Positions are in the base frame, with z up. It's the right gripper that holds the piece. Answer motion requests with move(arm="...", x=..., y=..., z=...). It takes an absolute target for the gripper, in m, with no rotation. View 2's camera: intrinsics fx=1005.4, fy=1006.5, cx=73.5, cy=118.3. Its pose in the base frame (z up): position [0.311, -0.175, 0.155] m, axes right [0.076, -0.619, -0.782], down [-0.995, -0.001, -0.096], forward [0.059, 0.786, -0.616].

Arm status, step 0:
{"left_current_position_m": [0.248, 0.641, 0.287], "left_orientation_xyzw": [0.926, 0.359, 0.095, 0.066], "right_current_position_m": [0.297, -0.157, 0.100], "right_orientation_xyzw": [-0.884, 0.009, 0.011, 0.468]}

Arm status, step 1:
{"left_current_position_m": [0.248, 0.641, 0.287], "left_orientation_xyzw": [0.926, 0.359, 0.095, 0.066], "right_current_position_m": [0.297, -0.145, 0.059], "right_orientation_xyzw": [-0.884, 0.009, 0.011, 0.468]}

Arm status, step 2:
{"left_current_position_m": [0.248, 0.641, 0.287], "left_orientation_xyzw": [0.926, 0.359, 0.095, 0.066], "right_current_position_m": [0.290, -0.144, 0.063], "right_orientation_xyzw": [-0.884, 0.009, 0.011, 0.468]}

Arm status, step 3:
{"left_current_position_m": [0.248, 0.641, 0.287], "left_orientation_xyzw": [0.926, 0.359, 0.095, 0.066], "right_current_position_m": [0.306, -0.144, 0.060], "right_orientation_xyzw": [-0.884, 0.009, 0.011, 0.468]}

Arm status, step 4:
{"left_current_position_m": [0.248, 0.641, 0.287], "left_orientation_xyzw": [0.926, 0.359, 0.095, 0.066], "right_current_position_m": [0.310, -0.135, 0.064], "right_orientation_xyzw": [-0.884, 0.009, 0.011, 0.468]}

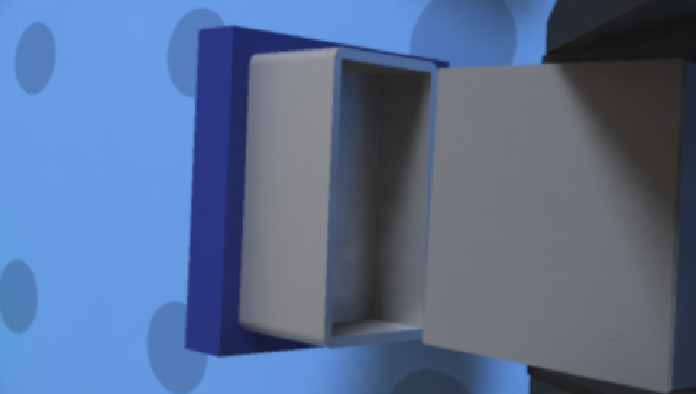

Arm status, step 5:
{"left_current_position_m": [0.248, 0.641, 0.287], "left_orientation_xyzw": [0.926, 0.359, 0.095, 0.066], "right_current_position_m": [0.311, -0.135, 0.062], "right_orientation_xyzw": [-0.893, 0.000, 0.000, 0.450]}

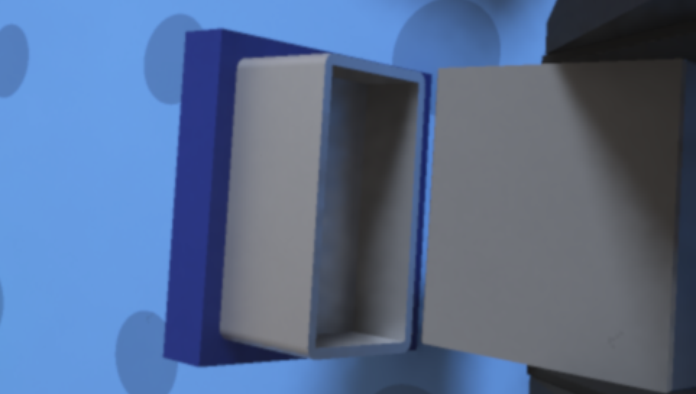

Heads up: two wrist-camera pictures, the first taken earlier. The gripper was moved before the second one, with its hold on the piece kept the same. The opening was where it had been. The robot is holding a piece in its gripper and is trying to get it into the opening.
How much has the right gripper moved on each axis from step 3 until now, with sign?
[0.005, 0.009, 0.002]
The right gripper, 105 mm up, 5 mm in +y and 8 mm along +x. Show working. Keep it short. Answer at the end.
Now at [0.311, -0.135, 0.062]
Move by [0.008, 0.005, 0.105]
x: 0.311 + 0.008 = 0.319
y: -0.135 + 0.005 = -0.130
z: 0.062 + 0.105 = 0.167
Answer: move(arm="right", x=0.319, y=-0.130, z=0.167)
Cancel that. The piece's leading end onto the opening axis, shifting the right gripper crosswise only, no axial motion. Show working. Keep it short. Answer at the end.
Now at [0.311, -0.135, 0.062]
Move by [-0.001, 0.000, -0.001]
x: 0.311 - 0.001 = 0.310
y: -0.135 + 0.000 = -0.135
z: 0.062 - 0.001 = 0.061
Answer: move(arm="right", x=0.310, y=-0.135, z=0.061)
